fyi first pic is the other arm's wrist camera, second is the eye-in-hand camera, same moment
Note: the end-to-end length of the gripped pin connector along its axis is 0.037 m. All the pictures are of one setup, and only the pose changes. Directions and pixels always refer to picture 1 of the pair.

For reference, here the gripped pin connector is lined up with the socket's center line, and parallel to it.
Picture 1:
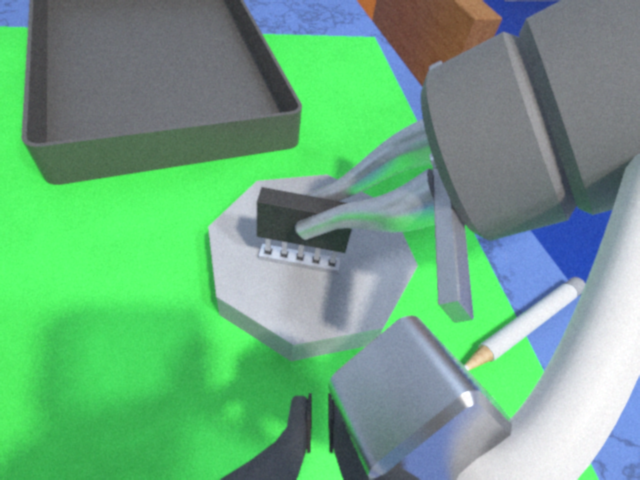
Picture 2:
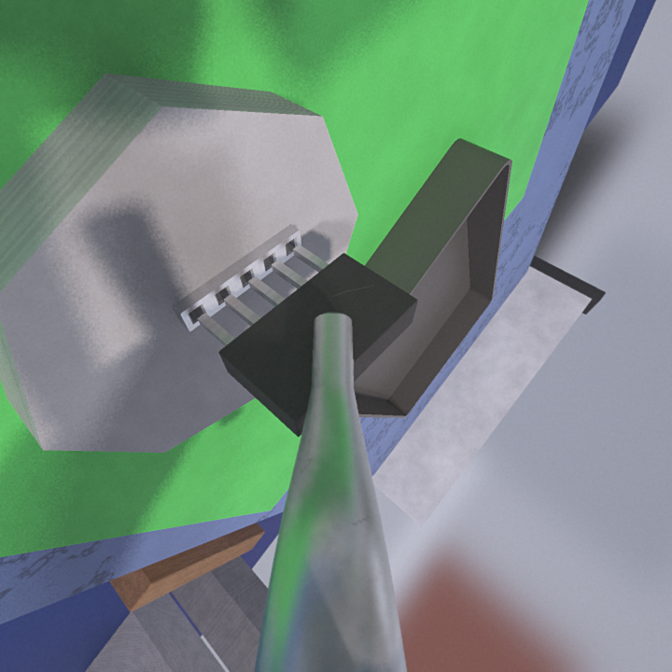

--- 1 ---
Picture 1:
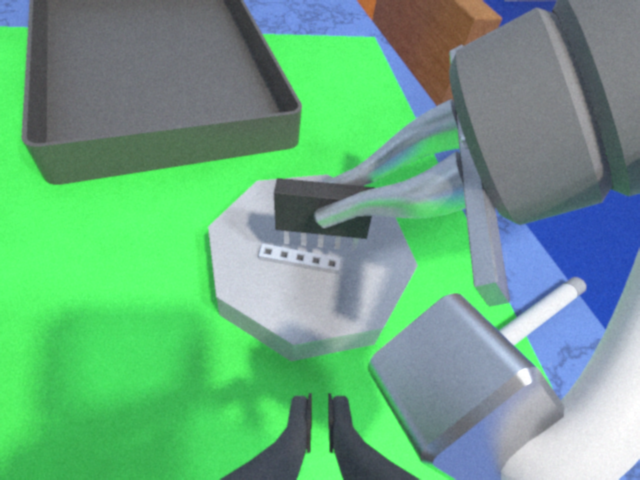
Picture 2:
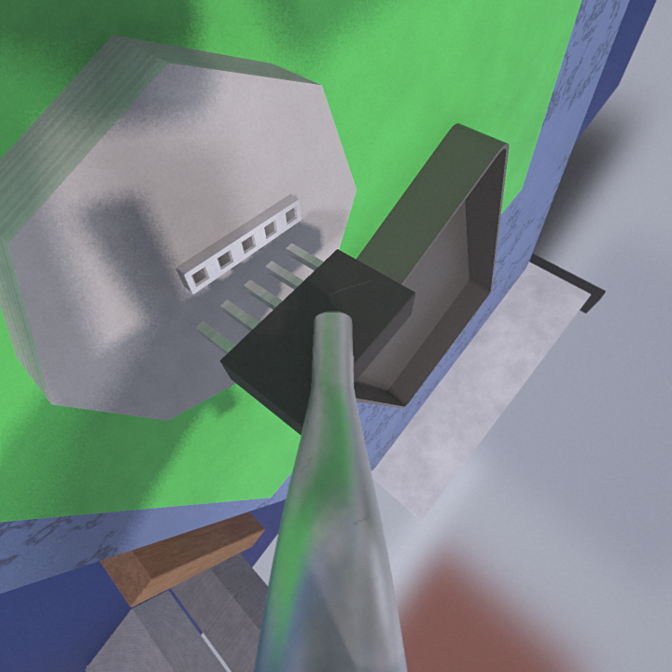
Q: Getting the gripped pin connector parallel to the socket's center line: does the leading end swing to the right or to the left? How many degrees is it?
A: left, 4 deg
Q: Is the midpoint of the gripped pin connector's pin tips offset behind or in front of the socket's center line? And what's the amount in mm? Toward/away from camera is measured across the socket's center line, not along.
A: behind, 2.2 mm
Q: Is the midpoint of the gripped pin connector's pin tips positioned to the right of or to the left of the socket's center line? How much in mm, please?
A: right, 8.8 mm
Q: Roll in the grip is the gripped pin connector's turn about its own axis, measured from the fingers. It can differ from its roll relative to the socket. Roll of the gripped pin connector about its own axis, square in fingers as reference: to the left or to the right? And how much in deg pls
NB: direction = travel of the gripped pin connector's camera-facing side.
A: right, 3 deg

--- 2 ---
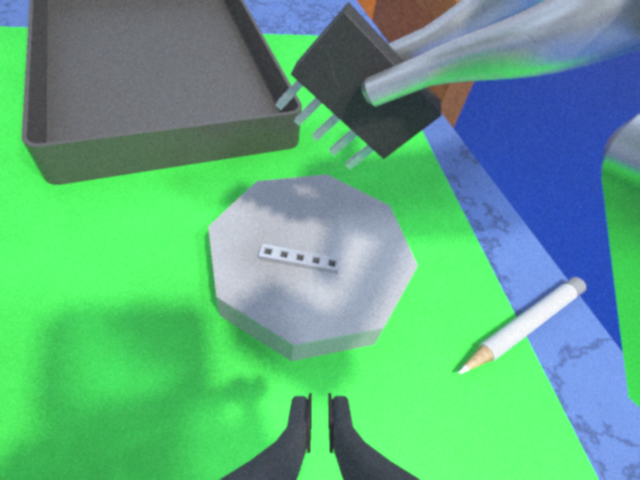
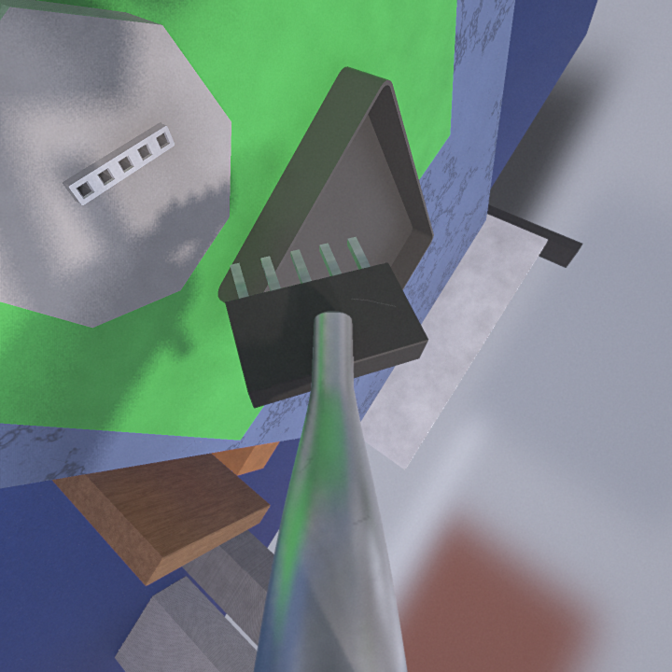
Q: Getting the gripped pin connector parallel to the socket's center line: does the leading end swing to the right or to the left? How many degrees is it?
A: right, 34 deg
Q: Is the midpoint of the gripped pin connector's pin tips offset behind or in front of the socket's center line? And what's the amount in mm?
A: in front, 2.4 mm
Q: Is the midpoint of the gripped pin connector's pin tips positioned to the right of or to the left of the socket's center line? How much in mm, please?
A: left, 0.3 mm
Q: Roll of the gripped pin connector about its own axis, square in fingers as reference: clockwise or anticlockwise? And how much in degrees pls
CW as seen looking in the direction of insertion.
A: clockwise, 1 deg

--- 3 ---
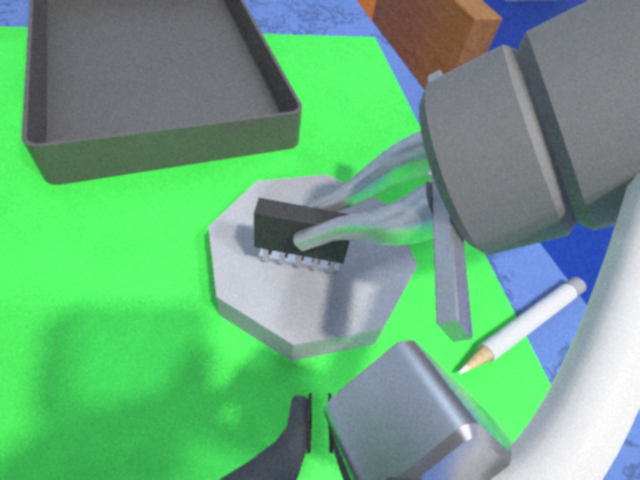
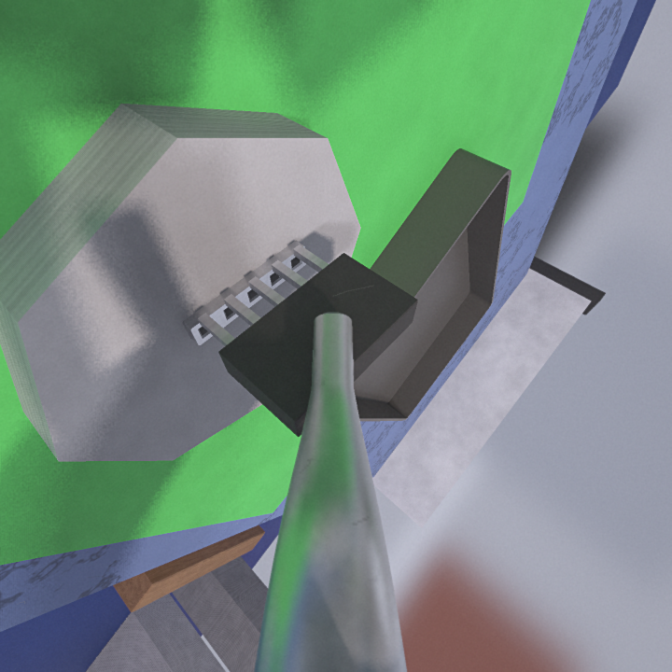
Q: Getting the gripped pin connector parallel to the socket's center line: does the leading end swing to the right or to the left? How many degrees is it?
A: 0 deg
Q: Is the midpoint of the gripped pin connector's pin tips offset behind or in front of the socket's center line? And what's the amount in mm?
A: in front, 4.8 mm
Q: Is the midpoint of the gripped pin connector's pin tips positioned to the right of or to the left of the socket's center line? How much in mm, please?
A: left, 0.4 mm
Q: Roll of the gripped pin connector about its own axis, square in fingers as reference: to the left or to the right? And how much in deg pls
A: 0 deg

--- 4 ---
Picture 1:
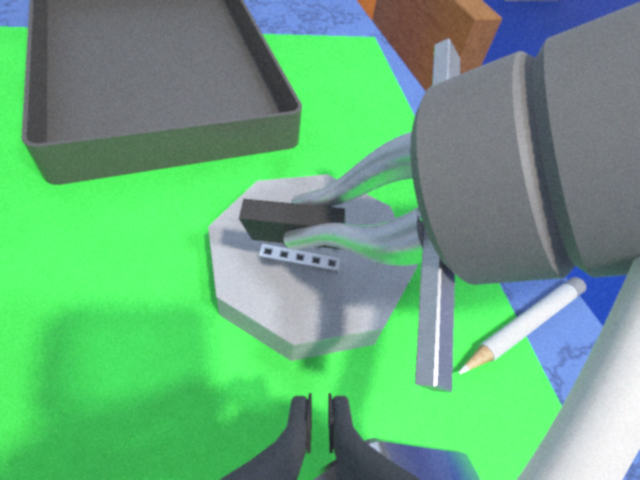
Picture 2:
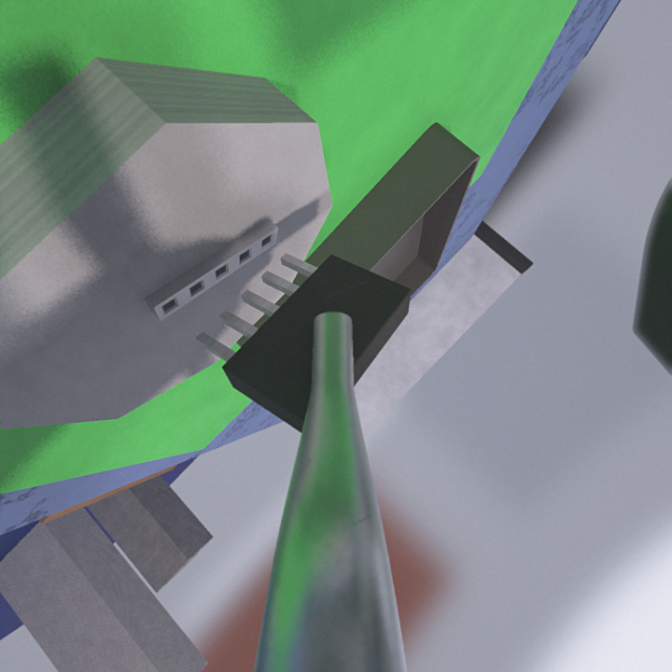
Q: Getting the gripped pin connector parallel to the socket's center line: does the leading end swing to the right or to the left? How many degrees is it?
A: left, 9 deg
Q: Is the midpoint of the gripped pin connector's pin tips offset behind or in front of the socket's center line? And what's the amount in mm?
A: 0.0 mm
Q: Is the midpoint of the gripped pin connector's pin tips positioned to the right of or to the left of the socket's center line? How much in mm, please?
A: right, 0.2 mm
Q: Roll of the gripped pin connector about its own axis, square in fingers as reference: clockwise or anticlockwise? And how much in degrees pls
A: anticlockwise, 1 deg
